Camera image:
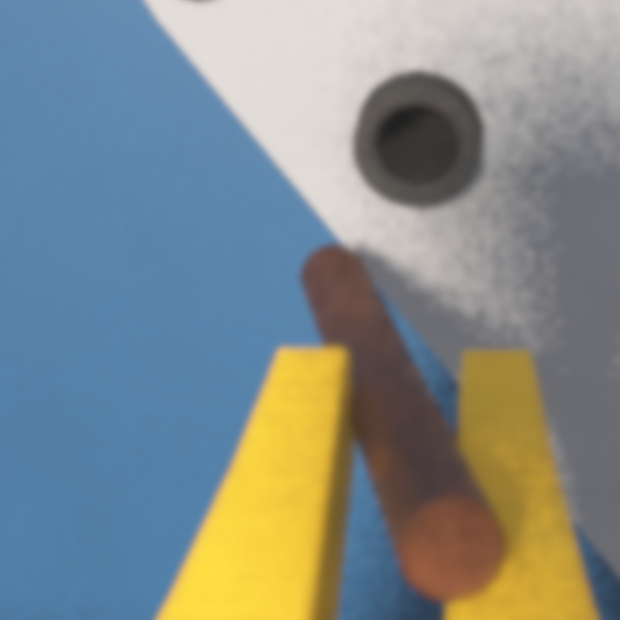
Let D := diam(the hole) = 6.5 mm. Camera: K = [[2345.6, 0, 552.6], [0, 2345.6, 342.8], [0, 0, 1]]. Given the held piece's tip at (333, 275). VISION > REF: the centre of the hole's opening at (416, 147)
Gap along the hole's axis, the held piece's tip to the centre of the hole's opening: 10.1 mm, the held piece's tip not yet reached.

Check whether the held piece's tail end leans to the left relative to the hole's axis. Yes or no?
No
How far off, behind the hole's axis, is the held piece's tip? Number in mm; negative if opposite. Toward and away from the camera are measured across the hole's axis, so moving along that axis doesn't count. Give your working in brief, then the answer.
Leading end at (333, 275), hole at (416, 147)
Gap along the axis ≈ 10.1 mm
Pushed straight in, it lands at (345, 229)
Its miss has a component of 96.3 px away from the viewer
Scale that way ≈ 12.0 px/mm
Offset = 96.3 / 12.0 = 8.0 mm
So: 8.0
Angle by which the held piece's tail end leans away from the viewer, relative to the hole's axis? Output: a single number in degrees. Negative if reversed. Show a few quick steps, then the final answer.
Leading end at (333, 275)
50 mm back along its center line: (402, 434)
If it were straight, that would be at (248, 601)
The difference has a component of 182.2 px toward the viewer
At about 16.14 px/mm, that's 182.2 / 16.14 = 11.3 mm
Its tail end leans asin(11.3 / 50) = 13° that way, so its leading end points away from the viewer
So: -13
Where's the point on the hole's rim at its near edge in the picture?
(425, 108)
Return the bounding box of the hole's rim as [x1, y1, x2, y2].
[375, 107, 458, 187]
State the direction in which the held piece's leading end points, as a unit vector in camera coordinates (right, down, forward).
[-0.17, -0.20, 0.97]
